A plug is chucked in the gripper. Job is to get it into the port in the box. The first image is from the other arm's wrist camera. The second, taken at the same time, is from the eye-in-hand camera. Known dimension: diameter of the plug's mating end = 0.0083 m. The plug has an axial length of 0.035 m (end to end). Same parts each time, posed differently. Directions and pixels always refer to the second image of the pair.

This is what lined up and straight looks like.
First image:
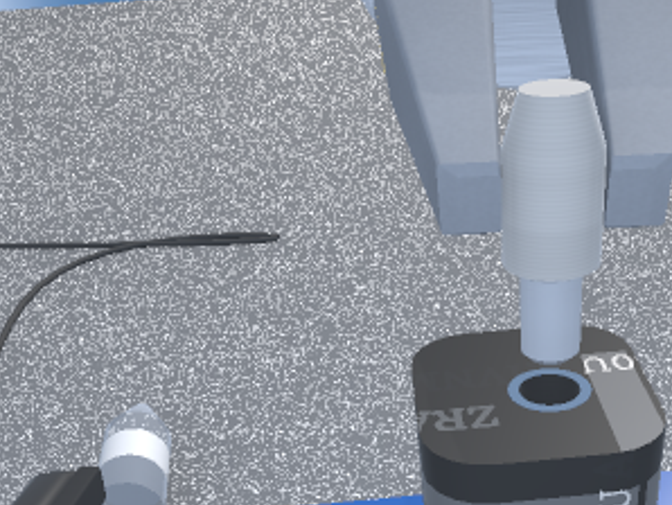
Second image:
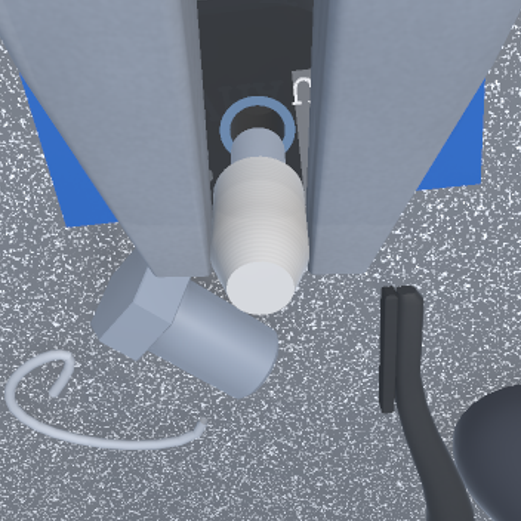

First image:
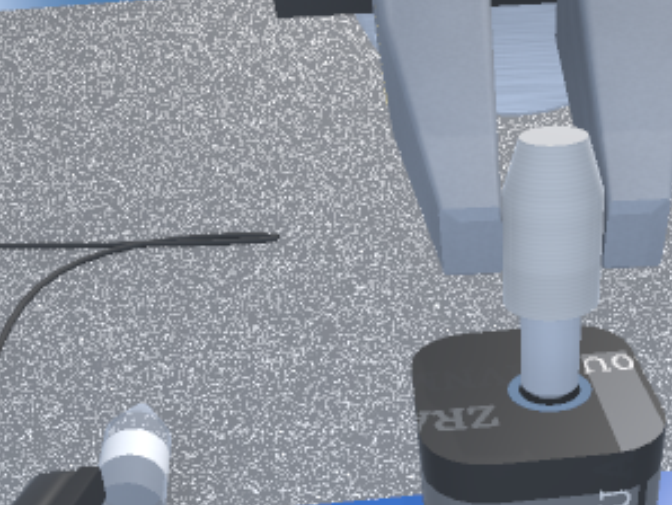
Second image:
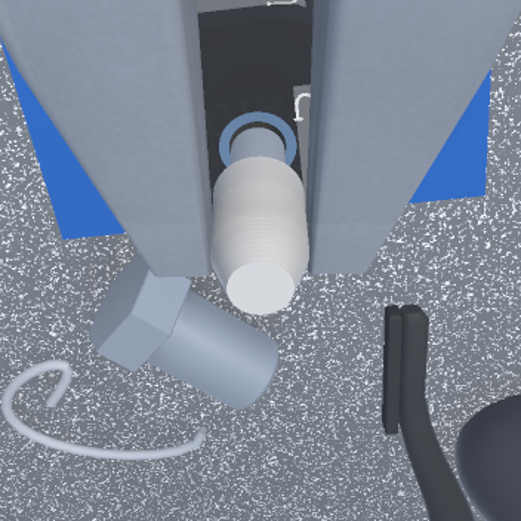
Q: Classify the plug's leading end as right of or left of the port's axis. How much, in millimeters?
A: 0 mm
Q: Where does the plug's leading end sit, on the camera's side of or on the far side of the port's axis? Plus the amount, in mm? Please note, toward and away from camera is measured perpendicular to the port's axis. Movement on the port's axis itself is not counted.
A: 0 mm
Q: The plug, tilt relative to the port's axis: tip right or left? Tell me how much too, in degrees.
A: 0°
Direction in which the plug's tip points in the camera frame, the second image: [-0.01, -0.63, 0.78]
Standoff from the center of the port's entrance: 0 mm

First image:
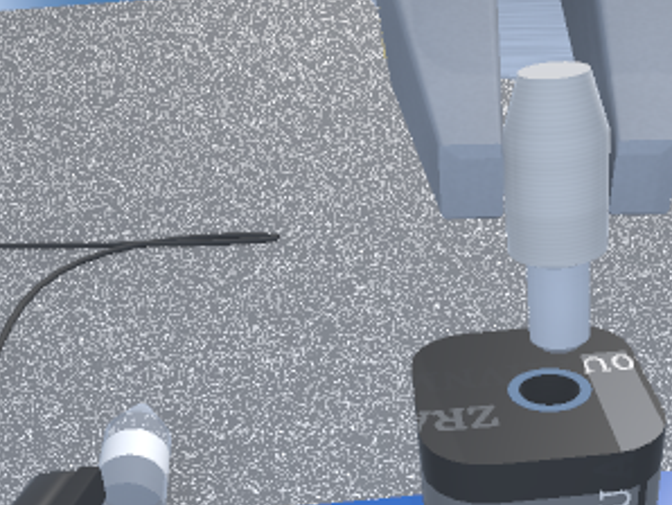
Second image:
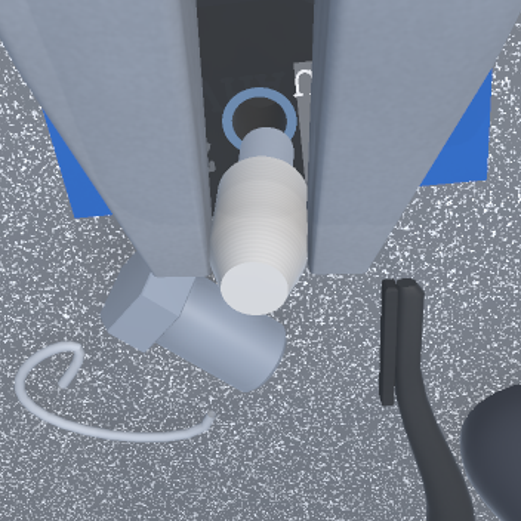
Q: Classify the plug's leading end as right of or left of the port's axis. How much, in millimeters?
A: Right, 1 mm
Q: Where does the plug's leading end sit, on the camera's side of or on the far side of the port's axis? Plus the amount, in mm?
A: 0 mm
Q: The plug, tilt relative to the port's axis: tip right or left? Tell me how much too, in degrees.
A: Right, 2°
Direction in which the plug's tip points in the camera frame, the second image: [0.05, -0.63, 0.78]
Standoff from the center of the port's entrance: 8 mm

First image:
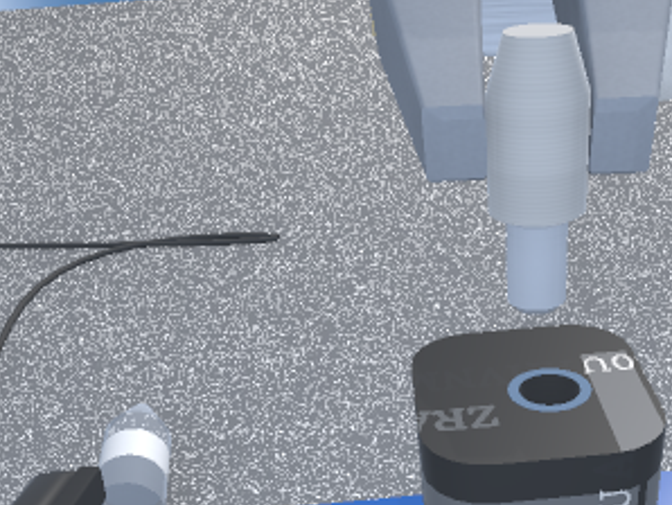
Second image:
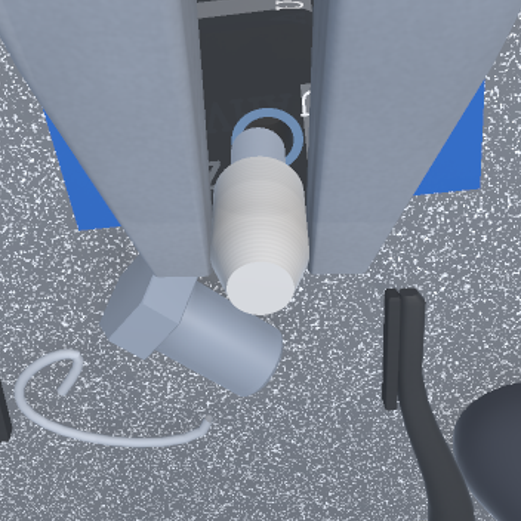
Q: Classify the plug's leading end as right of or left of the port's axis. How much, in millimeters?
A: Left, 2 mm
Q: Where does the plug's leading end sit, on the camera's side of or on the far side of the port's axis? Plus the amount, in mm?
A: Camera's side, 5 mm
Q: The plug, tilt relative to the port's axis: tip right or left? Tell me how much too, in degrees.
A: 0°
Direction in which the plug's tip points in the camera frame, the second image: [-0.01, -0.63, 0.78]
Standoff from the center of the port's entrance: 11 mm

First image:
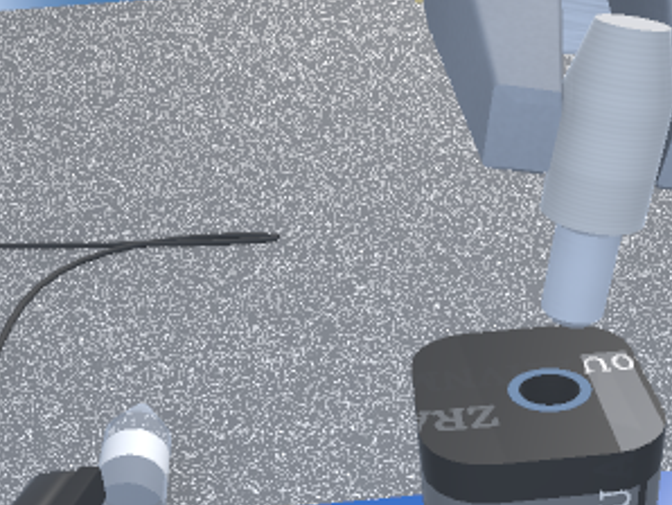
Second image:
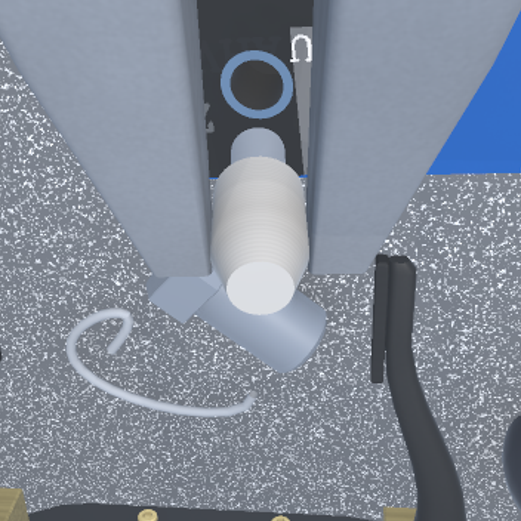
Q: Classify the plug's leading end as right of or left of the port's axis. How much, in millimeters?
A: Right, 3 mm
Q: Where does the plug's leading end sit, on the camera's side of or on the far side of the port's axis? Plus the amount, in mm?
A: Far side, 3 mm
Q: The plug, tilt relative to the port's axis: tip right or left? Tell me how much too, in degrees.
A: Left, 9°
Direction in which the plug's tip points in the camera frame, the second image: [-0.01, -0.62, 0.78]
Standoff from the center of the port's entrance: 13 mm
